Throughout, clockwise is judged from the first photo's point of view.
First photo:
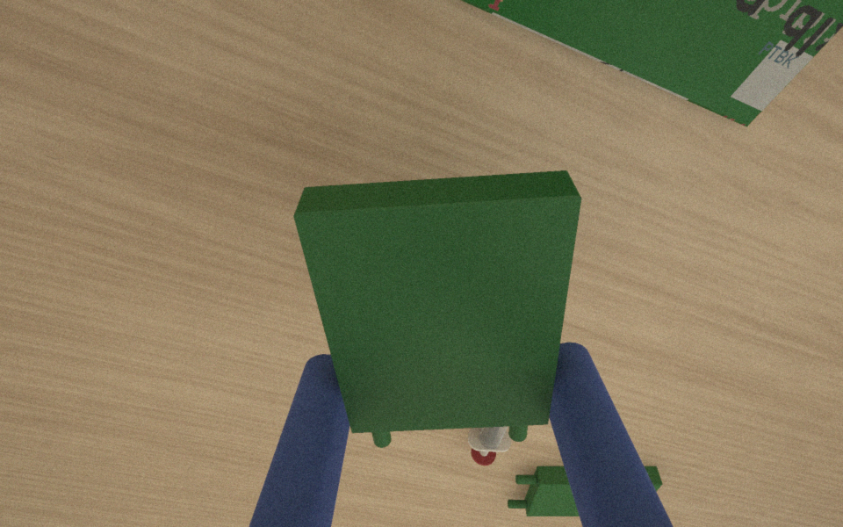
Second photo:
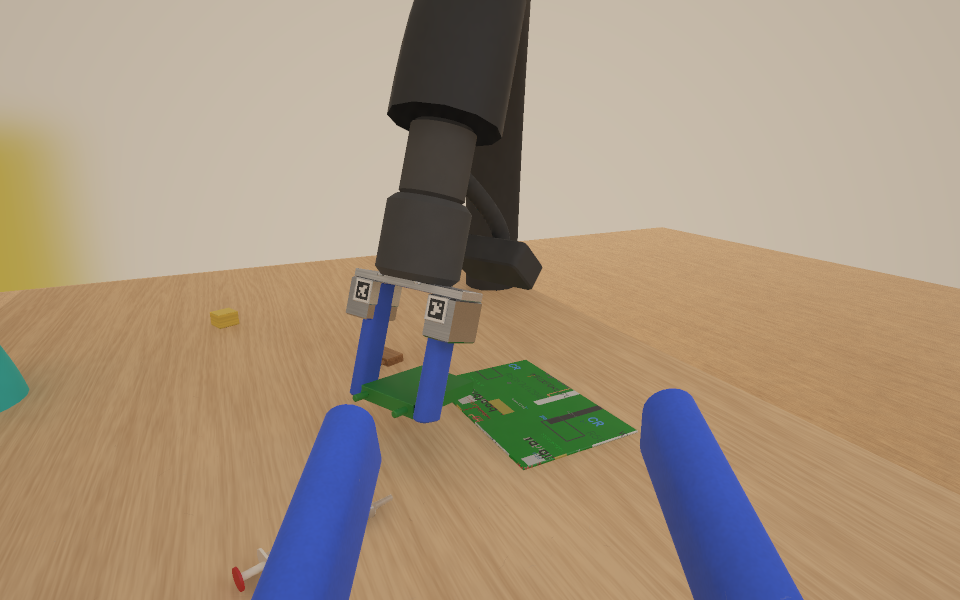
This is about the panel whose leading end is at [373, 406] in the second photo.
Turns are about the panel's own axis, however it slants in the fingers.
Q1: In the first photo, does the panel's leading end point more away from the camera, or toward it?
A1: away
